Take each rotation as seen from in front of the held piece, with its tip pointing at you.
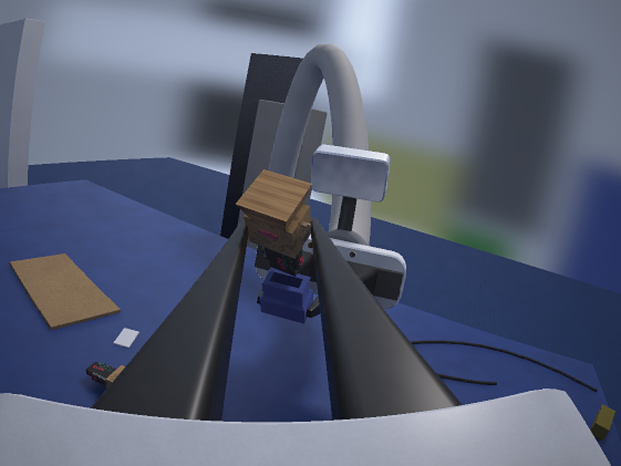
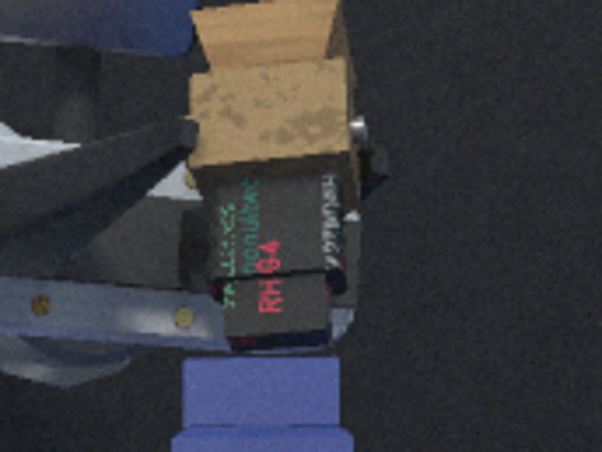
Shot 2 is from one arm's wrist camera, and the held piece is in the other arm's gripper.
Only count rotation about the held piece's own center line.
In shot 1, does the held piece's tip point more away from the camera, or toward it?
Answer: away
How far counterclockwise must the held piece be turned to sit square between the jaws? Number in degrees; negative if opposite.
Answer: -29
